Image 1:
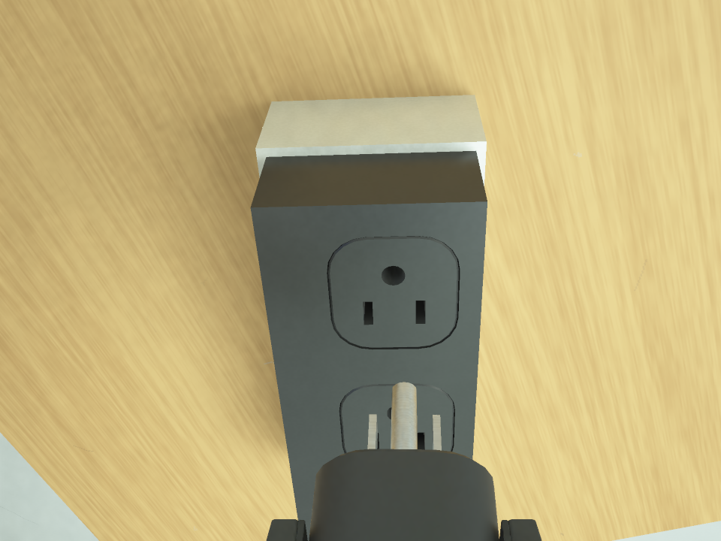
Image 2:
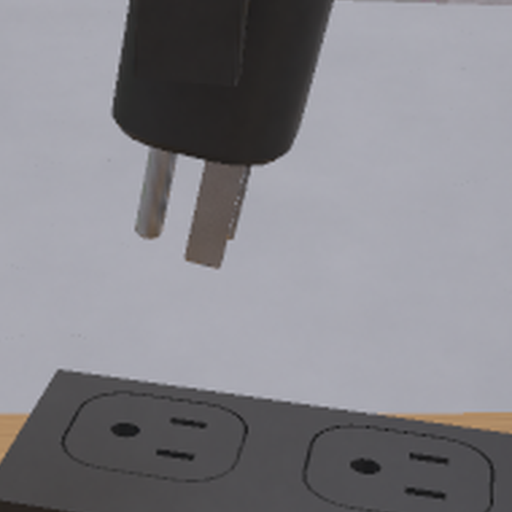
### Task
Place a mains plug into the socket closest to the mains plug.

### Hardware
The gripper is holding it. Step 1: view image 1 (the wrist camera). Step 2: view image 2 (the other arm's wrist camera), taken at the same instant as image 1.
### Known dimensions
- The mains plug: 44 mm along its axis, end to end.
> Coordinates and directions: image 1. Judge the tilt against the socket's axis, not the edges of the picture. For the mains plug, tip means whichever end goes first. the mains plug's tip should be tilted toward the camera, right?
no

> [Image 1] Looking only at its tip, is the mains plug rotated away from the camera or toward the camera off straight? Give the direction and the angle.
Toward the camera, 7°

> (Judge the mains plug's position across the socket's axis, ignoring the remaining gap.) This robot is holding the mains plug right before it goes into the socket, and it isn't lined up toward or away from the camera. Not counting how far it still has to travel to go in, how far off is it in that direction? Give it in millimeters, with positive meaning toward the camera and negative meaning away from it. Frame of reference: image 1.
-1 mm

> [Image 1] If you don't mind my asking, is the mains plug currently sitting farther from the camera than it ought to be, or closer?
farther

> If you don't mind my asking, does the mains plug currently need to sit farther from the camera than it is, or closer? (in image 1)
closer

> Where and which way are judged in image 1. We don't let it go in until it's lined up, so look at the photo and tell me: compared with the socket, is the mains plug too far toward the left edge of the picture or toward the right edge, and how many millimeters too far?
Toward the right edge, 2 mm
